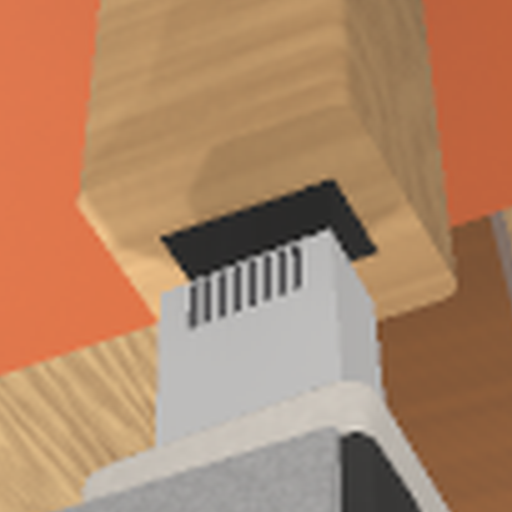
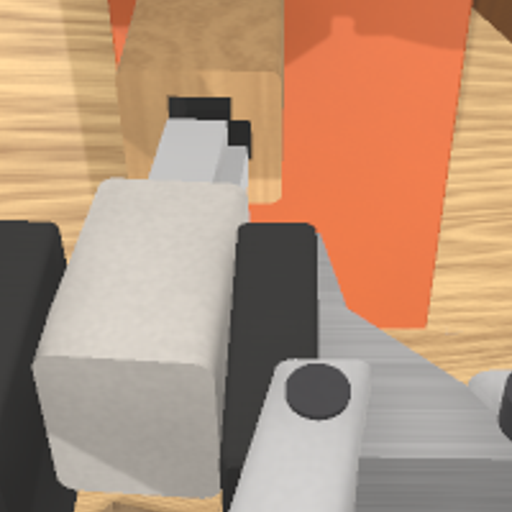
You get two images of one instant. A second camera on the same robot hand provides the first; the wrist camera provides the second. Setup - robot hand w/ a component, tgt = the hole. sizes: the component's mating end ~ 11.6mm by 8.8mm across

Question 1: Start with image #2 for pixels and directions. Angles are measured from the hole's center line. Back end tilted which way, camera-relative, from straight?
Toward the camera.

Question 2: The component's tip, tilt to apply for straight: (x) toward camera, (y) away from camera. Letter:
x

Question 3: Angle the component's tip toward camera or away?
toward

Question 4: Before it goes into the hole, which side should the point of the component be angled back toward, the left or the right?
It should be angled back toward the left.

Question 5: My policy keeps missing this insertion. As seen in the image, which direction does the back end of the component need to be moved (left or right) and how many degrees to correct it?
Right, 4 degrees
